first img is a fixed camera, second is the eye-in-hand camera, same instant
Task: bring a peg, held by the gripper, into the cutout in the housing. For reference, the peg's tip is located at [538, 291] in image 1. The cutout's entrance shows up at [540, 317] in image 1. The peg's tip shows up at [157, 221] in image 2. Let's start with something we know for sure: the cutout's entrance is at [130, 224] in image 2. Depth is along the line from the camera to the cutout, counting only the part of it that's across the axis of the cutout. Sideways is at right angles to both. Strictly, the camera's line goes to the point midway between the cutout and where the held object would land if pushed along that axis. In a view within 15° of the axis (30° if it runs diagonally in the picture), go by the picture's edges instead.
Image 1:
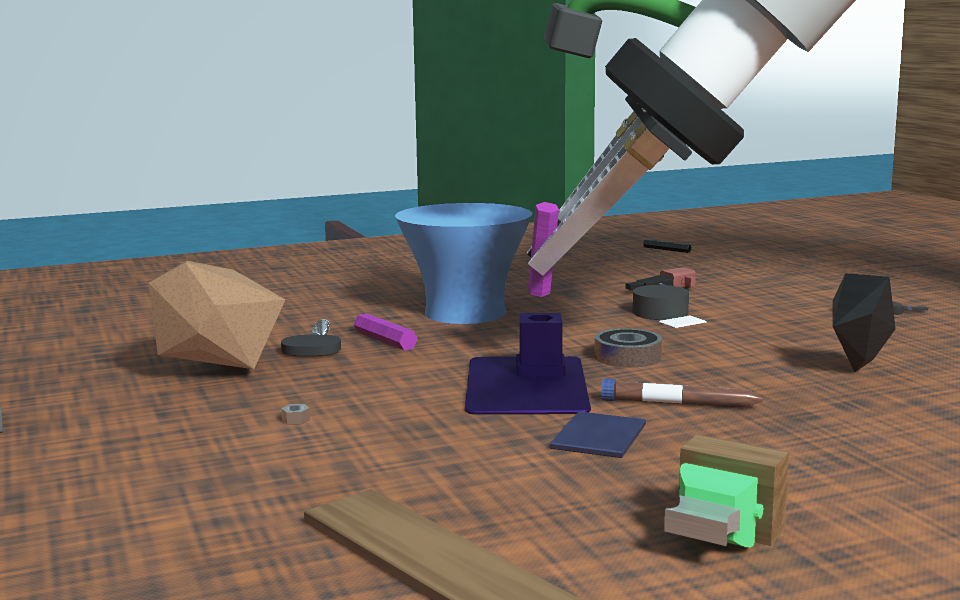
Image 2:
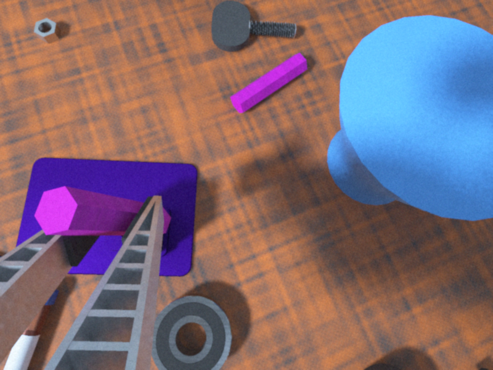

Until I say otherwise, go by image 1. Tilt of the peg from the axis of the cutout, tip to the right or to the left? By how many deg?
left, 5.1°
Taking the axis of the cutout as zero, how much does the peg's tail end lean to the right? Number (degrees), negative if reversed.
5.1
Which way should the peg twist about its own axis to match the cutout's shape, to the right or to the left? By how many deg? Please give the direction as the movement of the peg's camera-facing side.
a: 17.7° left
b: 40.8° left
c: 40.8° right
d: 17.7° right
d
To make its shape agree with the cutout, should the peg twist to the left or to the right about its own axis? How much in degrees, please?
right, 17.7°
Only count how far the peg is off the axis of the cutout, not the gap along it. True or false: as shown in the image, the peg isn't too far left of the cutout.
False
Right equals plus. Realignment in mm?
1.0 mm
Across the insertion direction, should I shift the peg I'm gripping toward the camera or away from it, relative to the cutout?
I should shift it toward the camera.
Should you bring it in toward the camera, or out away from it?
In toward the camera
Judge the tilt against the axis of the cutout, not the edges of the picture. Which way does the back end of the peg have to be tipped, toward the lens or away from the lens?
Away from the lens
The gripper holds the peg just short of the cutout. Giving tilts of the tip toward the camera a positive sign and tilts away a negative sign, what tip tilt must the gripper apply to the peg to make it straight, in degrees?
+16.3°
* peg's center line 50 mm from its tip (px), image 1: [546, 215]
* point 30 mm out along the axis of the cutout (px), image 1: [540, 267]
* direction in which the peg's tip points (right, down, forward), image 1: [-0.06, 0.86, 0.50]
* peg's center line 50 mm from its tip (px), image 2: [69, 211]
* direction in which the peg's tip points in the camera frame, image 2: [0.22, 0.17, 0.96]
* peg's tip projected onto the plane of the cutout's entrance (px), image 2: [162, 224]
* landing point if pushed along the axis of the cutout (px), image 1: [538, 311]
